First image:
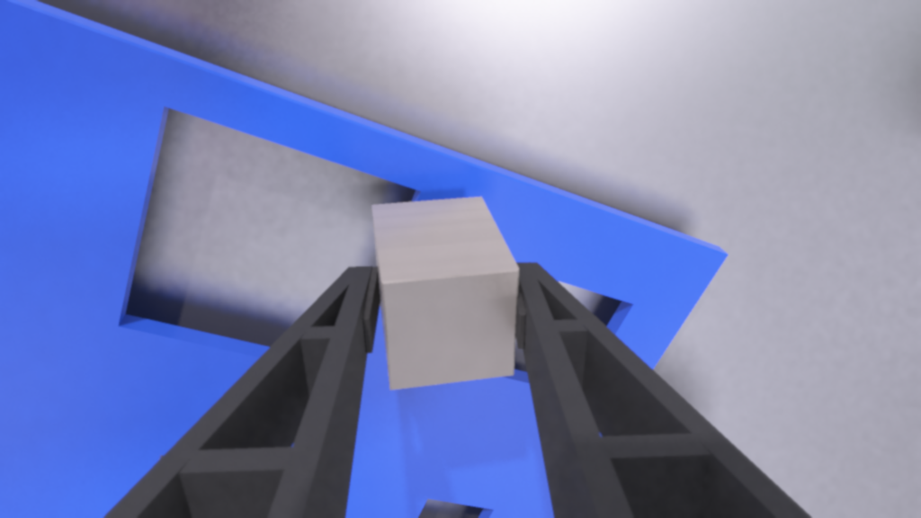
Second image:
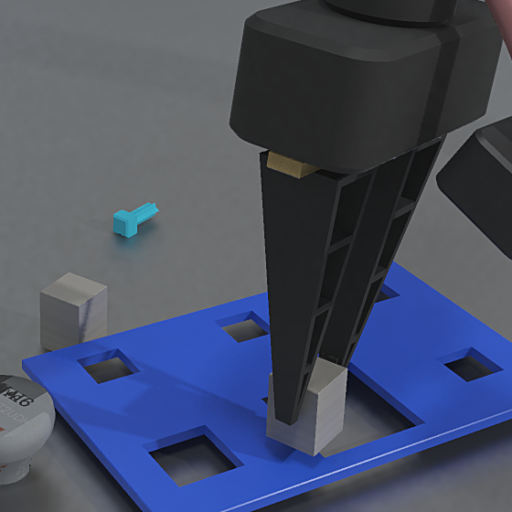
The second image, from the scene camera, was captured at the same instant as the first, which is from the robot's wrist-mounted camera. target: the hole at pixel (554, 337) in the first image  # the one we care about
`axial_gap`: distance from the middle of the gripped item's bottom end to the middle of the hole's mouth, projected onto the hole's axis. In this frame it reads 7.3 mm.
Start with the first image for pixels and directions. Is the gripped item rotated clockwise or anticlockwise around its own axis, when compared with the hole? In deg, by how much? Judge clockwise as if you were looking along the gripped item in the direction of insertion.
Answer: Anticlockwise, 23°
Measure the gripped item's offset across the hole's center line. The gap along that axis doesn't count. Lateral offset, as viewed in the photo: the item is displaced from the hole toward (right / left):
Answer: Left
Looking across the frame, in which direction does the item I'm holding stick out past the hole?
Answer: To the left.
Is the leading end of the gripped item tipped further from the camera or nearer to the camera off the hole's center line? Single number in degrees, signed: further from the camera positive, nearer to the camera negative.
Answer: -1
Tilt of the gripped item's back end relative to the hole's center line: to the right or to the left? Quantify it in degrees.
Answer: Right, 1°
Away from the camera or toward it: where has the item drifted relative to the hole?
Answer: Toward it
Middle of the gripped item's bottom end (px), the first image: [428, 248]
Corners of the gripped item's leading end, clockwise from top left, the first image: [371, 204], [481, 196], [480, 288], [379, 298]
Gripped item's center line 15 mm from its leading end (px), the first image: [439, 288]
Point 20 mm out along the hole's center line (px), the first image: [582, 392]
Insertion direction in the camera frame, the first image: [-0.16, -0.47, 0.87]
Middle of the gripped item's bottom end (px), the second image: [304, 433]
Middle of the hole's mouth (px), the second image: [192, 454]
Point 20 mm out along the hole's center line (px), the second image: [194, 412]
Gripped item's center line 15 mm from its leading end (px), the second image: [306, 401]
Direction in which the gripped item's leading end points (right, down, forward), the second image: [0.02, 0.88, 0.48]
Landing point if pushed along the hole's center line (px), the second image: [302, 448]
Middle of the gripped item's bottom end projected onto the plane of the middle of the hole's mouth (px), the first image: [425, 233]
